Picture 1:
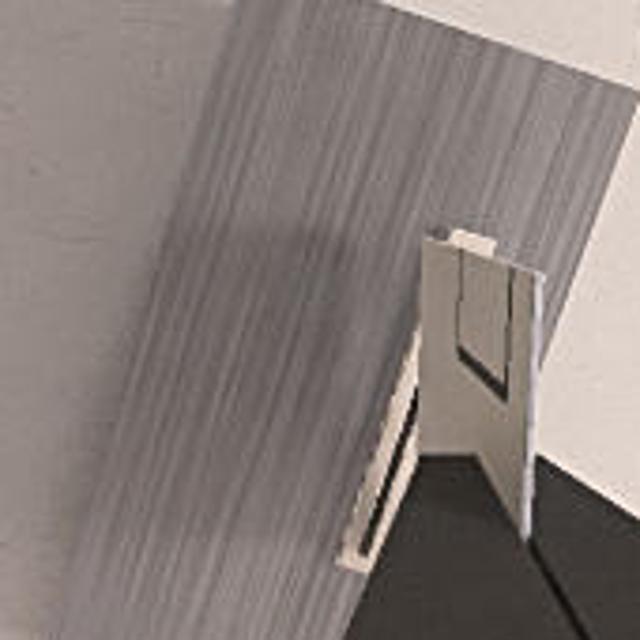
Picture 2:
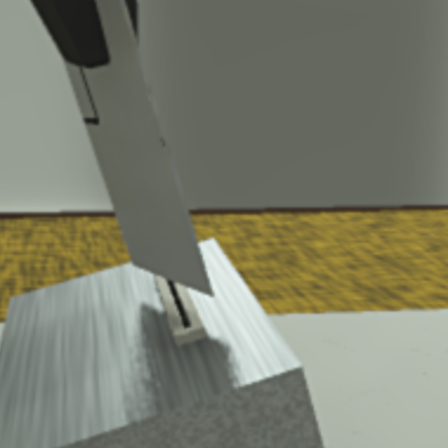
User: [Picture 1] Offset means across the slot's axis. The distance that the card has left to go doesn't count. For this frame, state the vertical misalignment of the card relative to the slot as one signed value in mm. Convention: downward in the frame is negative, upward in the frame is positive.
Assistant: +2 mm
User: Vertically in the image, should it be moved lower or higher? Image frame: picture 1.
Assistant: Lower
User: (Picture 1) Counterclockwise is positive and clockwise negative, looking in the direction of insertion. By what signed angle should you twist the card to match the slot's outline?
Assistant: -17°
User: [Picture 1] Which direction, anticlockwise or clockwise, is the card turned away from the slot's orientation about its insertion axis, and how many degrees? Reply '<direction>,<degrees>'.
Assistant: anticlockwise,17
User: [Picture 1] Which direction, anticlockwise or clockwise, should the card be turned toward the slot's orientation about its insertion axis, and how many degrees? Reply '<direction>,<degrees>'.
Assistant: clockwise,17
